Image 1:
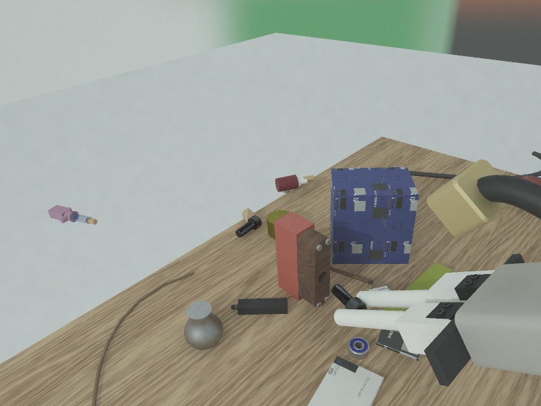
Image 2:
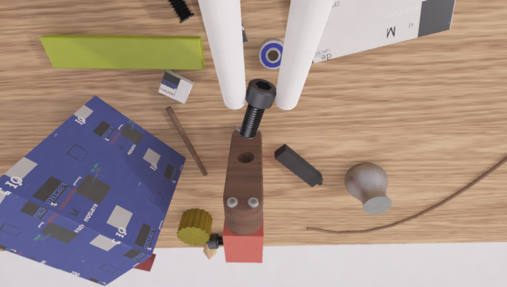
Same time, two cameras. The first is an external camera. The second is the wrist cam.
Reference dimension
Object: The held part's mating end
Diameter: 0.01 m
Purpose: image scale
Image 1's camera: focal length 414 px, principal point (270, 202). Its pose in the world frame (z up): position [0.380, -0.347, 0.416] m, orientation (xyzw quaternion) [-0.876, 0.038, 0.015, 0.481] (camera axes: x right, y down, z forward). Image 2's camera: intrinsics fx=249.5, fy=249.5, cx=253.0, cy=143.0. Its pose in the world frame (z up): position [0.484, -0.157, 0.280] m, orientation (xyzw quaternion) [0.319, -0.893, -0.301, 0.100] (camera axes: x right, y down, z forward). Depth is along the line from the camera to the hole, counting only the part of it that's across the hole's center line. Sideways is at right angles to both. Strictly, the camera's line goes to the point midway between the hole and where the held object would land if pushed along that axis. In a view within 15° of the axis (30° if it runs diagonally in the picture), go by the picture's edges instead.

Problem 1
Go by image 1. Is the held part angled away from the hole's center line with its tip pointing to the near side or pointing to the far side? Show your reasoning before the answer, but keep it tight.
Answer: If it were straight, the held part would be seen about 63° from end-on
It's seen about 50° from end-on
Its back end leans 63 - 50 = 13° to the near side, so its tip points to the far side
Answer: Far side
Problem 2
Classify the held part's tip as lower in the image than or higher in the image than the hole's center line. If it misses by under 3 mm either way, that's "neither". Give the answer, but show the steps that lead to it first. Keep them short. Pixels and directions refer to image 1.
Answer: Tip at (335, 288), hole at (322, 277)
Gap along the axis ≈ 16.3 mm
Pushed straight in, it lands at (321, 279)
Its miss has a component of 2.4 px toward the bottom of the picture
Scale that way ≈ 1.13 px/mm
Offset = 2.4 / 1.13 = 2.1 mm
Answer: neither
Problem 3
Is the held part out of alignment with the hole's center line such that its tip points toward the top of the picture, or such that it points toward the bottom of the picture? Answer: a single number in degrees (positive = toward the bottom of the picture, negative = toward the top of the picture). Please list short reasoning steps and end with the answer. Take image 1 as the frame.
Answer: Tip at (335, 288)
20 mm back along its center line: (349, 302)
If it were straight, that would be at (354, 300)
The difference has a component of 3.6 px toward the bottom of the picture
At about 1.21 px/mm, that's 3.6 / 1.21 = 3.0 mm
Its back end leans asin(3.0 / 20) = 9° that way, so its tip points toward the top of the picture
Answer: -9
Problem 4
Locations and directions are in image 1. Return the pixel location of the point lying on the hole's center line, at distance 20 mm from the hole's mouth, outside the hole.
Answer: (340, 288)
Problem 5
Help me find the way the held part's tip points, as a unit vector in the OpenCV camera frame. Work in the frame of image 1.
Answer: [-0.44, -0.38, 0.81]
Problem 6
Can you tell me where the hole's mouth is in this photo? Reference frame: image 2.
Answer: (245, 157)
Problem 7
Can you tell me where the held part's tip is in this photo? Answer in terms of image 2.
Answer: (247, 134)
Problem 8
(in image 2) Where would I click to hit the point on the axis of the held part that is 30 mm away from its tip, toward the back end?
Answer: (261, 91)
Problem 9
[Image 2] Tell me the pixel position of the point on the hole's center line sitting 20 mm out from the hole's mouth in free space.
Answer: (245, 130)
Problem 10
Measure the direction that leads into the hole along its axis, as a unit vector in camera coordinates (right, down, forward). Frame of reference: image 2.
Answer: [0.00, 0.80, 0.60]
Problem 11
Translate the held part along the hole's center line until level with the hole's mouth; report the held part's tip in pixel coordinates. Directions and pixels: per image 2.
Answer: (247, 155)
